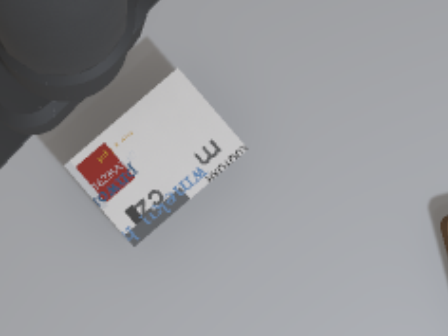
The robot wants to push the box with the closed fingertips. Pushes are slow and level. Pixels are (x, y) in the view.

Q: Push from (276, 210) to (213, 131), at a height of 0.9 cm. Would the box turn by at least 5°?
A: Yes

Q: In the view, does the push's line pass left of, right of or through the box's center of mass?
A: Right of it

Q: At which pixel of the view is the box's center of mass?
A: (154, 157)

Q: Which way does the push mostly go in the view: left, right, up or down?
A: up
